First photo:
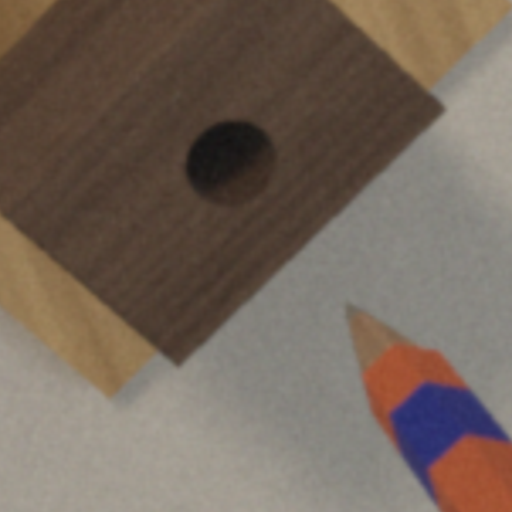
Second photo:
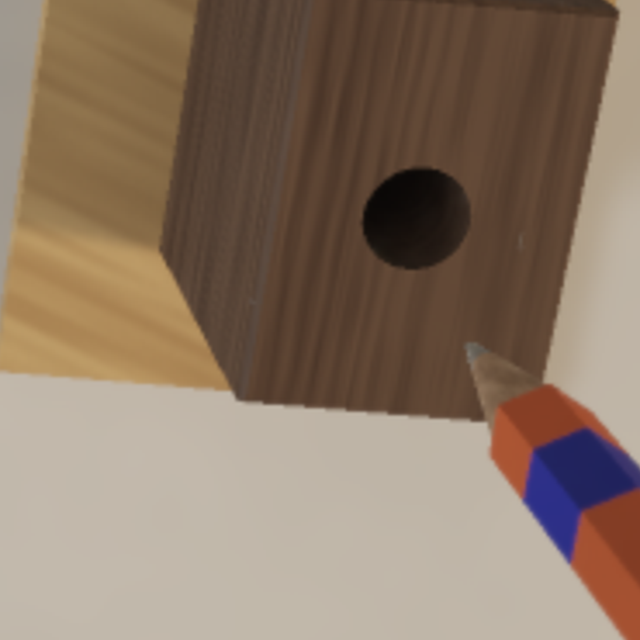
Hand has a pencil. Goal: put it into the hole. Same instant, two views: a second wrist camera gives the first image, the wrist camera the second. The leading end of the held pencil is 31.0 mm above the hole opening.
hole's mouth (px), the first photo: (231, 163)
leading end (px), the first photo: (348, 306)
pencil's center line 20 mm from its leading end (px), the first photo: (420, 402)
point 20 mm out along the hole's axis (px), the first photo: (283, 229)
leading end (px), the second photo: (470, 346)
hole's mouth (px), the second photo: (416, 218)
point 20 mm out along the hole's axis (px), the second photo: (486, 303)
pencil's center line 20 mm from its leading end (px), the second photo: (558, 455)
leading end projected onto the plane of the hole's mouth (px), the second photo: (364, 209)
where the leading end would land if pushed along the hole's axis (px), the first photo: (259, 194)
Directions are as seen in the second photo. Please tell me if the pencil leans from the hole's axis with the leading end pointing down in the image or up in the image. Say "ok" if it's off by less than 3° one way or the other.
ok
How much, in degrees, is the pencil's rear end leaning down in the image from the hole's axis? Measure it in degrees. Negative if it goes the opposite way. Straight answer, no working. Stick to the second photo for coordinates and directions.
-1
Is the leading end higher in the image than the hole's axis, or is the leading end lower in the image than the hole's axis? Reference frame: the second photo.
higher
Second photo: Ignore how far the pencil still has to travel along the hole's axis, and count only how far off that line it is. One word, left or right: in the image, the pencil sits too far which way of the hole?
left
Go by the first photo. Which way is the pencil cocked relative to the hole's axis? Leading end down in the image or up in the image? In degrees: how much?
1° up
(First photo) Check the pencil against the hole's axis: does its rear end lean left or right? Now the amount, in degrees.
0°
